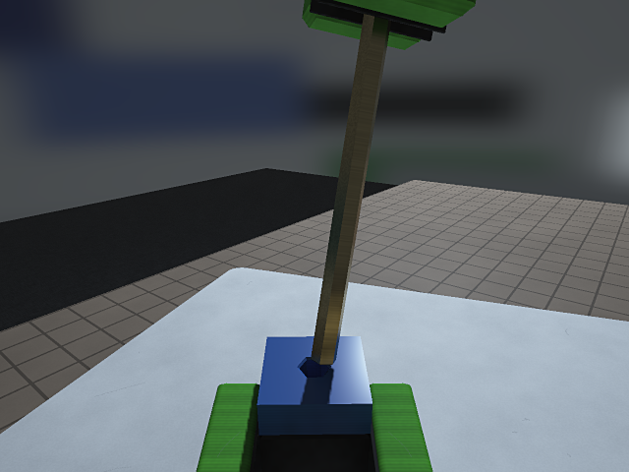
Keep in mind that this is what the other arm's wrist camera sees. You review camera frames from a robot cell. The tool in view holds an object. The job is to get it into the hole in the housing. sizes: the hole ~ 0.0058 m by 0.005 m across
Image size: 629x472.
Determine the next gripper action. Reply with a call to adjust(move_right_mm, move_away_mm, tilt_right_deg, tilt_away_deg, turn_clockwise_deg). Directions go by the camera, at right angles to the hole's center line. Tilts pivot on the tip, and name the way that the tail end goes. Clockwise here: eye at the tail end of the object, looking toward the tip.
adjust(-1.7, -0.2, -8, -16, 11)
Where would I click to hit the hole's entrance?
[314, 366]
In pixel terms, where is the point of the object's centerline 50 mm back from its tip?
[365, 91]
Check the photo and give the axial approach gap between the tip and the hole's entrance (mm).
1.4 mm
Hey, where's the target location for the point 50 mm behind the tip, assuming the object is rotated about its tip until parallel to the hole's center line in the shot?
[325, 82]
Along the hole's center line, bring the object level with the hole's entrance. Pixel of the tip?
[323, 366]
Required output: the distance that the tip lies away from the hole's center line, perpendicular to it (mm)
1.7 mm
